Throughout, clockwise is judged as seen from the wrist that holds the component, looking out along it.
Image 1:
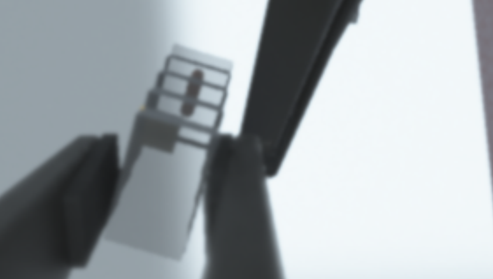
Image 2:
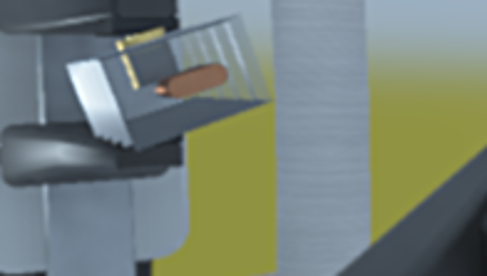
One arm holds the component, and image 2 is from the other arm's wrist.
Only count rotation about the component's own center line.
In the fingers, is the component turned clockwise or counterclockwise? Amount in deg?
18° clockwise

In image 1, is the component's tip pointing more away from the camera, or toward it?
away
